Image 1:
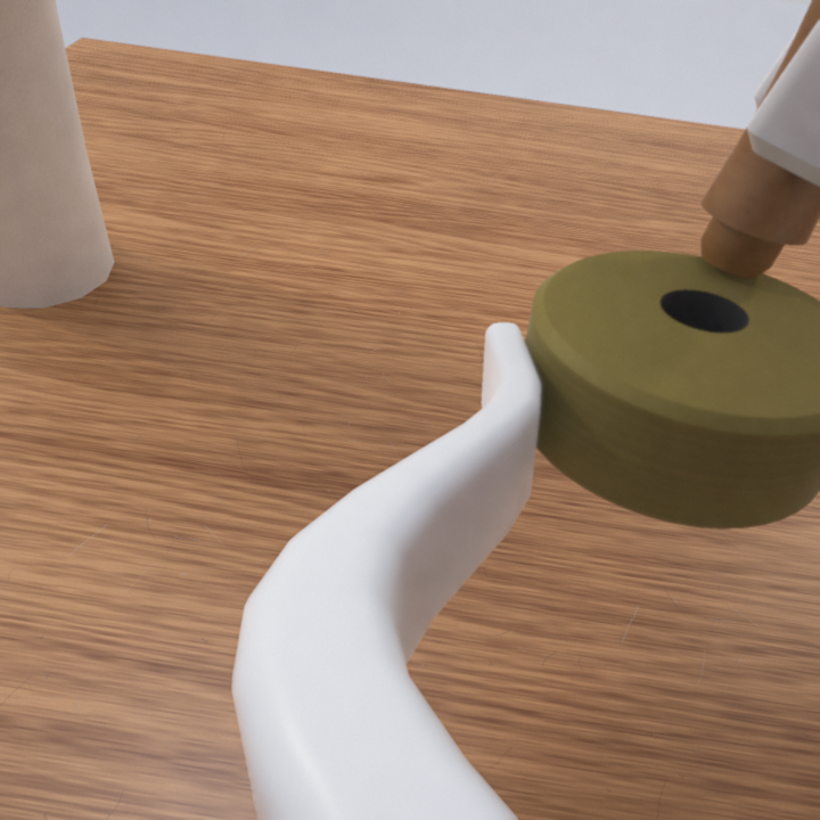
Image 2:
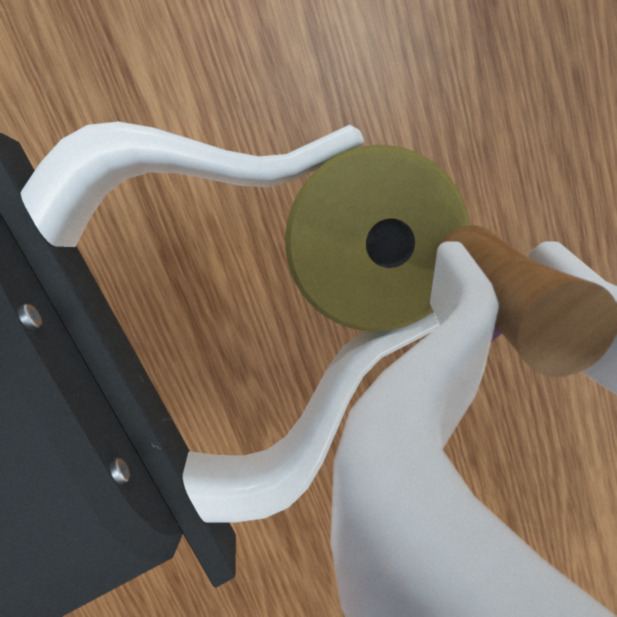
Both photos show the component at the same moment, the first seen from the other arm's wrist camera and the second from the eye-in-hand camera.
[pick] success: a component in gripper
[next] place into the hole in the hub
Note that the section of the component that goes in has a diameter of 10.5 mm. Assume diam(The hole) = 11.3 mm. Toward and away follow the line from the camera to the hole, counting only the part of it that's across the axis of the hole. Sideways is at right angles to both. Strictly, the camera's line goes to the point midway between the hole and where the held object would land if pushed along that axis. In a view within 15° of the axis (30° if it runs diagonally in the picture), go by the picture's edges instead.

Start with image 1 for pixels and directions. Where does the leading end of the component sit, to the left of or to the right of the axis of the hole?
right
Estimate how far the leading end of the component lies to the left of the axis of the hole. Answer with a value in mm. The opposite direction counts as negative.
-1.0
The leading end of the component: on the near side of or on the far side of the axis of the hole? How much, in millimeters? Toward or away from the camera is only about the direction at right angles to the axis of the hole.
15.1 mm to the far side
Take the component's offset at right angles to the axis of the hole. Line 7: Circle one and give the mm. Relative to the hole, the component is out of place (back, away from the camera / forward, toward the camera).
Back, away from the camera, 15.1 mm
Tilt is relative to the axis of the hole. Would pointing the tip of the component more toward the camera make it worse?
Yes
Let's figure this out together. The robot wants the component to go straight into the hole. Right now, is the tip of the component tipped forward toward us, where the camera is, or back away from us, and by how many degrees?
Forward toward us, 5 degrees.
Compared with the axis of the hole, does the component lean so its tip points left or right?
left
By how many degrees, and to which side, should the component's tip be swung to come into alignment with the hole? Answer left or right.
8 degrees, right
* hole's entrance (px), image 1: (703, 310)
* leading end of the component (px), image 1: (729, 263)
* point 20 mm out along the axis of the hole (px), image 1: (761, 155)
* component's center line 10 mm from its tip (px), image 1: (766, 197)
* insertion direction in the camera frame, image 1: [-0.05, 0.78, 0.62]
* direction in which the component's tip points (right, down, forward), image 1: [-0.21, 0.77, 0.61]
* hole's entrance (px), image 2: (390, 243)
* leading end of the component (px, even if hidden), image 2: (456, 252)
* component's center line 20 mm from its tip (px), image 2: (495, 279)
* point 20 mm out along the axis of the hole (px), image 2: (409, 253)
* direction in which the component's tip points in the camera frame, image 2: [-0.09, -0.36, 0.93]
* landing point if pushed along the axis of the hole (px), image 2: (455, 251)
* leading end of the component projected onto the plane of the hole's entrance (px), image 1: (727, 268)
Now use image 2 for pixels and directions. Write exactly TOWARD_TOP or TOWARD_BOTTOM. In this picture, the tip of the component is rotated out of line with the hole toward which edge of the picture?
TOWARD_TOP
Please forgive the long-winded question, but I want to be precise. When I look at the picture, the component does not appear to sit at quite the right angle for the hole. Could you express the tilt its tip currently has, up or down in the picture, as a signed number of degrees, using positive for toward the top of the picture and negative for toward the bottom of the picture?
+8°
